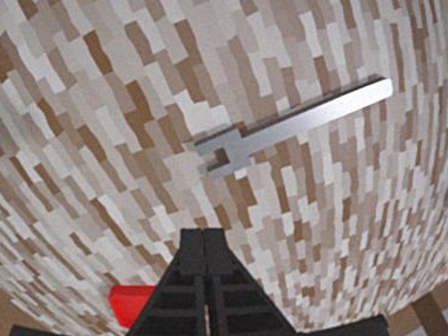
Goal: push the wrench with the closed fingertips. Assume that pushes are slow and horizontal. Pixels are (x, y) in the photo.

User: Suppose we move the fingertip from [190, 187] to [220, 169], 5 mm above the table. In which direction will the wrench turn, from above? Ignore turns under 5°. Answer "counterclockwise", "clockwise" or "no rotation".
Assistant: no rotation
